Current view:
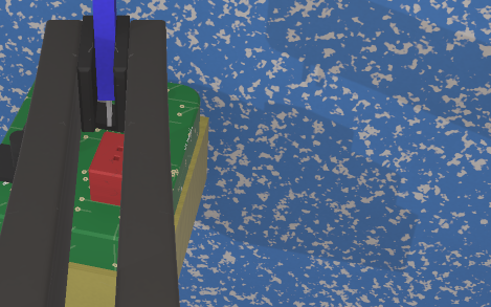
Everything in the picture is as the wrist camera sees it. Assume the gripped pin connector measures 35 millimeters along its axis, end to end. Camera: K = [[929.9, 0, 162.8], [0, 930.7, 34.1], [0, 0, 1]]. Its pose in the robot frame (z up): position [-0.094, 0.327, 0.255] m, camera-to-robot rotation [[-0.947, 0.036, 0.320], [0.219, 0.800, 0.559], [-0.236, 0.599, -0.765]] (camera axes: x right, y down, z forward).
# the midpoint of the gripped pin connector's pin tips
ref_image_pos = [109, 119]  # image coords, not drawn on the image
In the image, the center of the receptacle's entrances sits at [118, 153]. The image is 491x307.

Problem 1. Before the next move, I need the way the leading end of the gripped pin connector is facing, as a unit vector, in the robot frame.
[0.23, 0.97, 0.00]

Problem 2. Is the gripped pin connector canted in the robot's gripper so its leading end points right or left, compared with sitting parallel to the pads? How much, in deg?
0 degrees

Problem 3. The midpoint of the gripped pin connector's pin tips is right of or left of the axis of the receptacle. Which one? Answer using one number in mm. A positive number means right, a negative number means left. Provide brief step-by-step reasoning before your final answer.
Leading end at [109, 119], receptacle at [118, 153]
Gap along the axis ≈ 9.4 mm
Pushed straight in, it lands at [111, 155]
Its miss has a component of 6.7 px left
Scale that way ≈ 5.18 px/mm
Offset = 6.7 / 5.18 = 1.3 mm
Answer: -1.3

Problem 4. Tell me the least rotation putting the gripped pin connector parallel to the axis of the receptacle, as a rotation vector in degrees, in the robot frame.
[0, 0, 0]

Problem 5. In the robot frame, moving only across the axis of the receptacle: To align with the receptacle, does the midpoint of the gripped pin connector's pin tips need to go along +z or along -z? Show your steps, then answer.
Move right ≈ 1.3 mm, along [-0.93, 0.21, -0.31]
Move farther from the camera ≈ 0.4 mm, along [0.30, -0.07, -0.95]
z: 1.3 × -0.31 + 0.4 × -0.95 = -0.8 mm
Answer: -z

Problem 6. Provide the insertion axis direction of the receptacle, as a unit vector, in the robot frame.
[0.23, 0.97, 0.00]

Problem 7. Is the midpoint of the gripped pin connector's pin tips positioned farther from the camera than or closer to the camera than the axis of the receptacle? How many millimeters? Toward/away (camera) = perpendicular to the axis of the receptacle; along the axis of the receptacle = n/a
closer, 0.4 mm

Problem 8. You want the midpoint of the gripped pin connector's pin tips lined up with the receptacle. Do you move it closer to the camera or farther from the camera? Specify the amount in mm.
farther, 0.4 mm
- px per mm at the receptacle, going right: 5.2
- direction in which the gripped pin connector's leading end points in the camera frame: [0.00, 0.78, 0.62]
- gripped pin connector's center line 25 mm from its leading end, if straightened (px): [104, 12]
